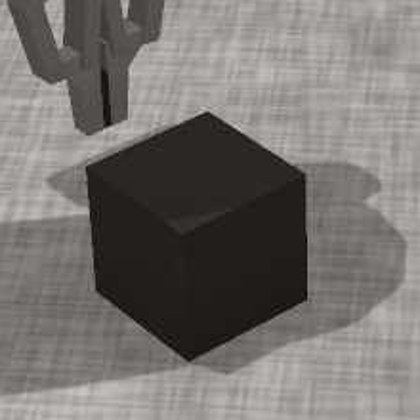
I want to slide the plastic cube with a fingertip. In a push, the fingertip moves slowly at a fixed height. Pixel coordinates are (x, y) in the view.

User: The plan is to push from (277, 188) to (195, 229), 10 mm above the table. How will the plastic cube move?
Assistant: It slides, and turns counterclockwise by about 40° (seen from above).
